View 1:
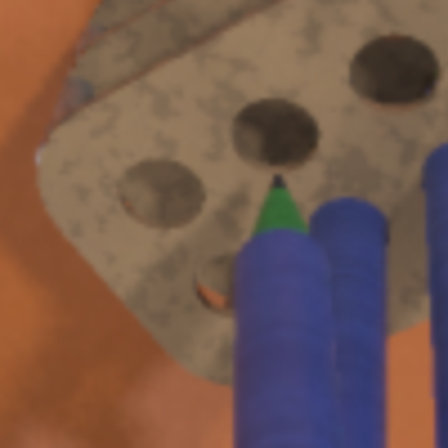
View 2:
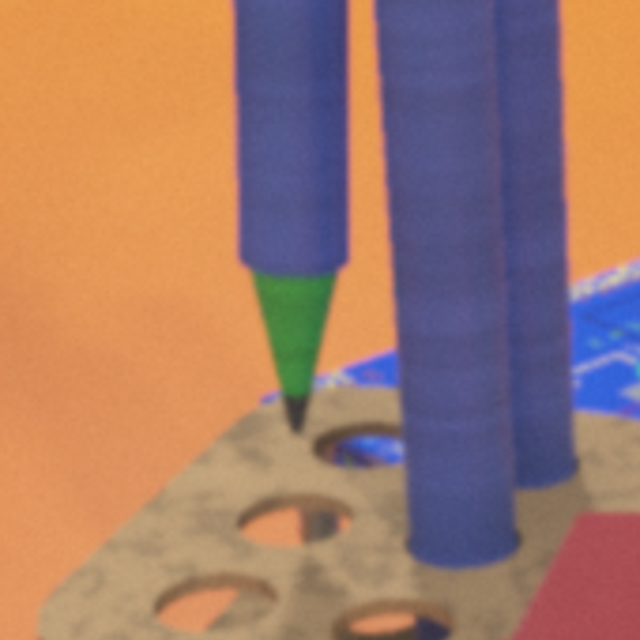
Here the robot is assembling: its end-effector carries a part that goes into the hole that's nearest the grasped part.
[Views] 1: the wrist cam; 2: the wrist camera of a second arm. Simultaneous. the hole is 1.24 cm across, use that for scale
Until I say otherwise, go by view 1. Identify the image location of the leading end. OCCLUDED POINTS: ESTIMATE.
(278, 177)
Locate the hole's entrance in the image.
(275, 136)
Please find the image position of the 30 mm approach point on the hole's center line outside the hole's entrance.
(259, 270)
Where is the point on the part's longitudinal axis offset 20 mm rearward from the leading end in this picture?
(281, 270)
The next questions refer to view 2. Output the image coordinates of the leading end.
(296, 432)
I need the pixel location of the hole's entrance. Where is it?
(295, 518)
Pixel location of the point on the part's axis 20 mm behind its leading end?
(294, 251)
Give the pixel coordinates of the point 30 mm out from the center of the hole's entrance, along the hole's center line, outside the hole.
(271, 256)
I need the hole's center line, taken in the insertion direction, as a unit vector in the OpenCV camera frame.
[-0.01, 0.87, 0.49]
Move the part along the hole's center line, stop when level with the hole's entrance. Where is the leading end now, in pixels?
(304, 516)
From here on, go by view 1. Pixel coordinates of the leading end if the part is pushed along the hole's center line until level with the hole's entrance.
(282, 136)
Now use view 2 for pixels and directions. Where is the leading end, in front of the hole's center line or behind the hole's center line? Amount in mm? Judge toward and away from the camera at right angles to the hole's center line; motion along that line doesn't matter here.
0.5 mm behind
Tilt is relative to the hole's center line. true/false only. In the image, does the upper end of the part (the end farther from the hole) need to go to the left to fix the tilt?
true
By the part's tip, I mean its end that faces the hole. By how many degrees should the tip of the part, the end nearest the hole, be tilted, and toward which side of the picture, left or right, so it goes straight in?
4° to the right
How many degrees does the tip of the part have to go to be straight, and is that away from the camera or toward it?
2°, away from the camera
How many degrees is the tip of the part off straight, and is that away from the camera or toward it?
2°, toward the camera
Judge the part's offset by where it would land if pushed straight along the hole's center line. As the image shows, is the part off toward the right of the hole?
Yes
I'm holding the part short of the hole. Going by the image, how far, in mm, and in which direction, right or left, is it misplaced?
0.9 mm, right
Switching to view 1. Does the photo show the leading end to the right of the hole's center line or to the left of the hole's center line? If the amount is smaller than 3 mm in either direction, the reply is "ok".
ok
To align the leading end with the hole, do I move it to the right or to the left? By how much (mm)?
1.0 mm left
